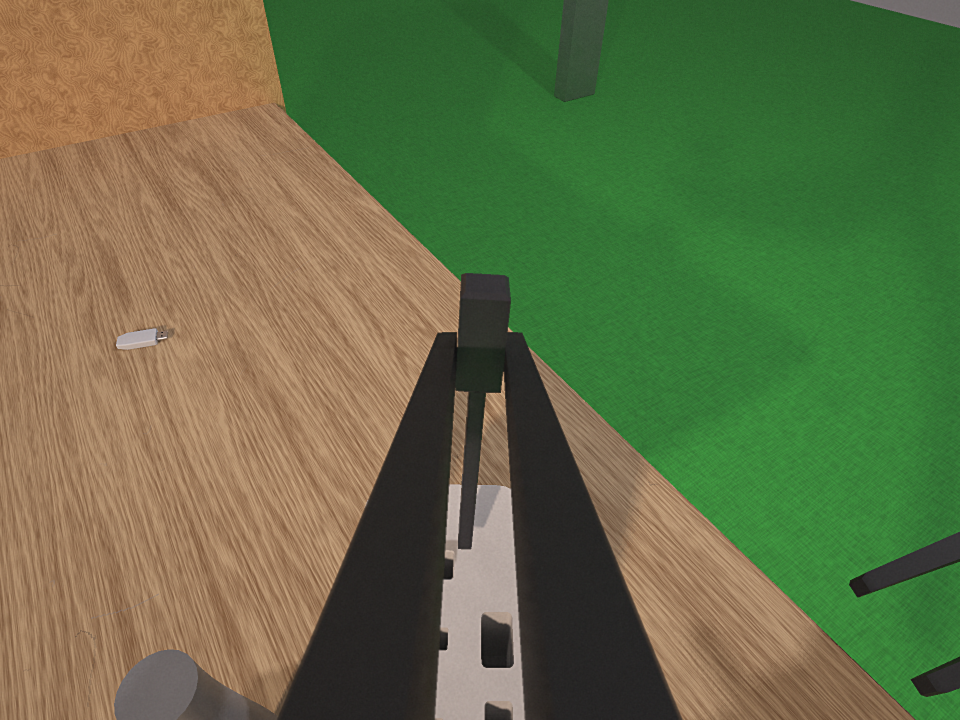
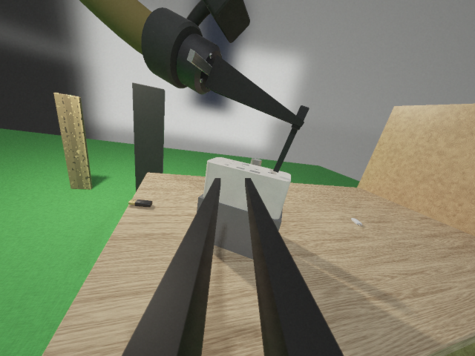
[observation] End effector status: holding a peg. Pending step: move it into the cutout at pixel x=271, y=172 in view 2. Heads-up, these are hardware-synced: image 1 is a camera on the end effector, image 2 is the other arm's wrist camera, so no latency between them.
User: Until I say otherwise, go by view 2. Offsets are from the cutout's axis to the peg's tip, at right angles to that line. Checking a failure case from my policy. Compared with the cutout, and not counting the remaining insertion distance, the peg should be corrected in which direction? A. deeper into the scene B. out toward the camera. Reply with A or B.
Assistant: A

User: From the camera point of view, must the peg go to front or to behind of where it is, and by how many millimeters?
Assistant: To behind, 6 mm

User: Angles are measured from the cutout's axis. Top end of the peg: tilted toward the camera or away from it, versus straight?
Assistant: Toward

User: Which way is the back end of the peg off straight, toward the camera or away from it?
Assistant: Toward the camera, by 3°.

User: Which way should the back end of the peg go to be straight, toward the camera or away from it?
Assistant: Away from the camera, by 3°.

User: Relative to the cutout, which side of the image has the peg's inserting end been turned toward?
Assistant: Left

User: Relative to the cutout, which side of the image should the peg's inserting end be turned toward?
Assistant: Right

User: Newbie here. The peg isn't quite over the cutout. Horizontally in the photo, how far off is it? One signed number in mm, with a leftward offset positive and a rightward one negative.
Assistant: -5 mm
